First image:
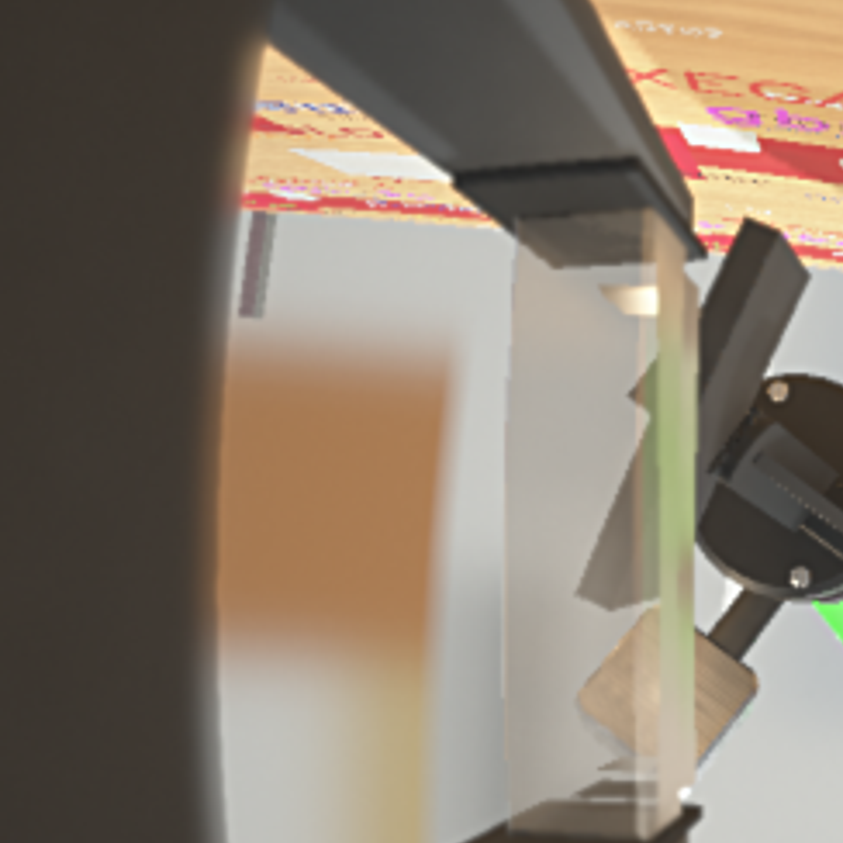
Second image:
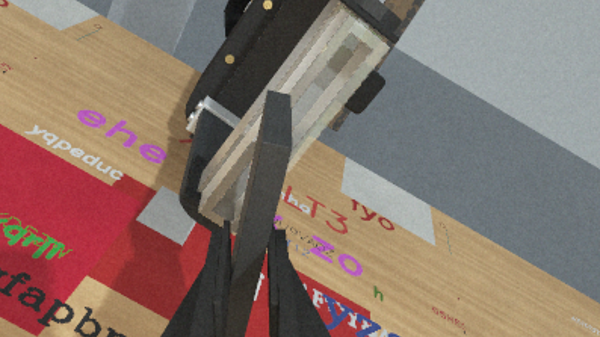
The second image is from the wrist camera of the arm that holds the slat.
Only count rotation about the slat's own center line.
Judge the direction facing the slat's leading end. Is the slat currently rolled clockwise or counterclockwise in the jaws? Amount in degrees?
11.7 degrees counterclockwise
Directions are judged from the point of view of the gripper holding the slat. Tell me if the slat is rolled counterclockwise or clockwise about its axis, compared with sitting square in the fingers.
Clockwise
